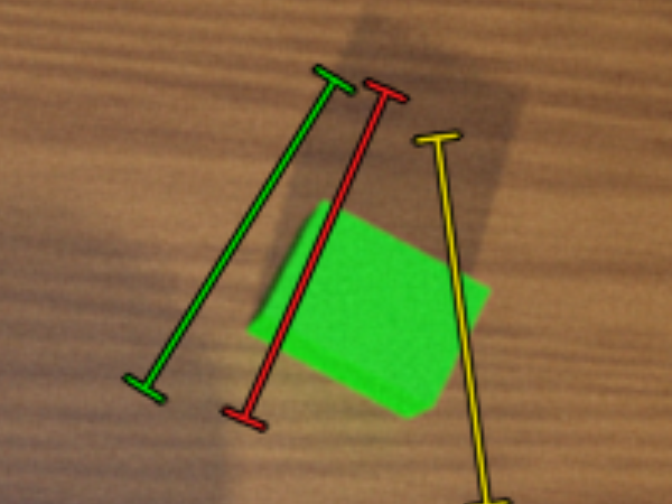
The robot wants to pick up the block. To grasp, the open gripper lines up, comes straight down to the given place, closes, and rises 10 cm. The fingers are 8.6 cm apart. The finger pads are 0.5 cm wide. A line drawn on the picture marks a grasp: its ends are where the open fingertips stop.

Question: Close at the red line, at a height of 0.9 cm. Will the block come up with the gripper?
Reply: Yes.
